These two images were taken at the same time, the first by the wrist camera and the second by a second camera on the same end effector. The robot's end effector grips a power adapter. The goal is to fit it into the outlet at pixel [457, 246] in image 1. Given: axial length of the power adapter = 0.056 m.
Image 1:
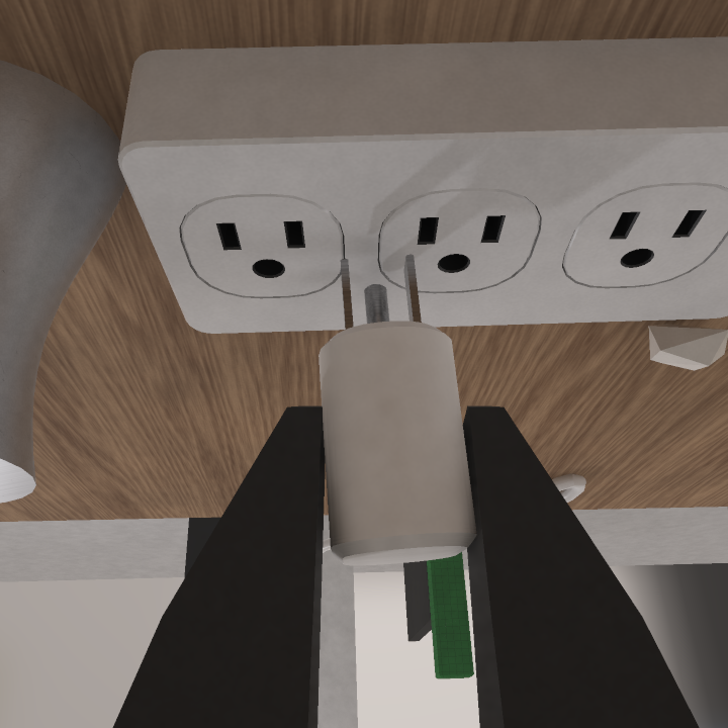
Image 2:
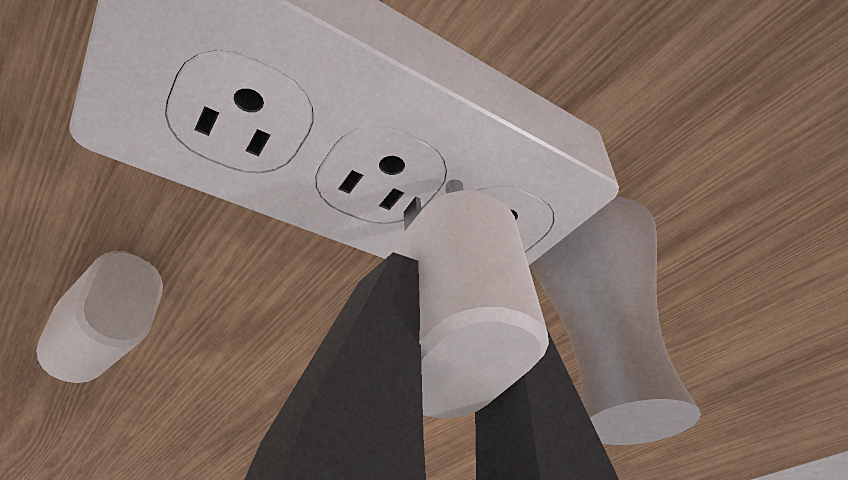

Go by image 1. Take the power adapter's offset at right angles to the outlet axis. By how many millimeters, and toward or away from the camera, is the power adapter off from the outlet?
2.6 mm away from the camera.

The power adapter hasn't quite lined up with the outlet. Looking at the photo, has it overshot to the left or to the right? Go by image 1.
It has overshot to the left.

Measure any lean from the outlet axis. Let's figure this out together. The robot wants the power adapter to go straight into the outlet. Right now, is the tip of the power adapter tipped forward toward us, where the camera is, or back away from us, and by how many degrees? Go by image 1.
Forward toward us, 8 degrees.

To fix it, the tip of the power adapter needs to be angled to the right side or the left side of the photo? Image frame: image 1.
It needs to be angled to the right side.

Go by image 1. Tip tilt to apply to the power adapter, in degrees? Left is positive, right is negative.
-2°

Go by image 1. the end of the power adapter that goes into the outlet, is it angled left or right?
left
